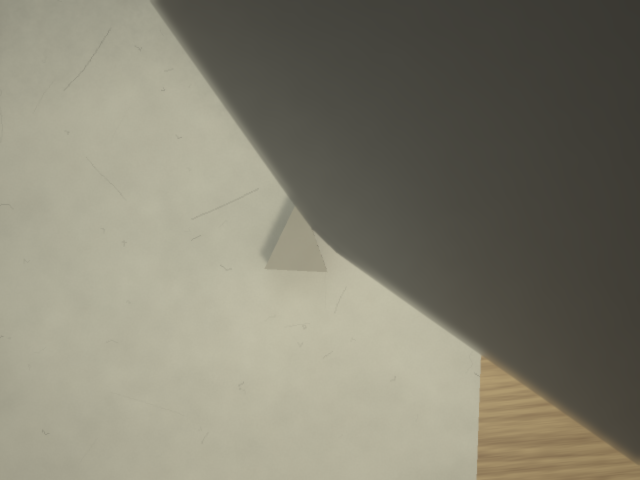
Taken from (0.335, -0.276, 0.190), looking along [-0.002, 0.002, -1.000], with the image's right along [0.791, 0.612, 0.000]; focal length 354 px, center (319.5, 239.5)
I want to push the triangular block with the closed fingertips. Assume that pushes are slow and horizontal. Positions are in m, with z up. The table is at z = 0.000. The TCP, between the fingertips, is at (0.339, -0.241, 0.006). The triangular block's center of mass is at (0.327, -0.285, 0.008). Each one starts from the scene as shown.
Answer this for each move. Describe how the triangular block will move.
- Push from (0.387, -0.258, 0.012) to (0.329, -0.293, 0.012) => It slides, and turns clockwise by about 50° (seen from above).
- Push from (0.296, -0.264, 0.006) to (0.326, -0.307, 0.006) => It slides, and turns counterclockwise by about 20° (seen from above).
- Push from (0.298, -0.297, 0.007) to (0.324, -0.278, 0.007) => It slides, and turns clockwise by about 30° (seen from above).
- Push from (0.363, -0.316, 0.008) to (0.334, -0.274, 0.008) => It slides, and turns counterclockwise by about 60° (seen from above).
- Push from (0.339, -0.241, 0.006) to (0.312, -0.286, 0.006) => It slides, and turns counterclockwise by about 60° (seen from above).
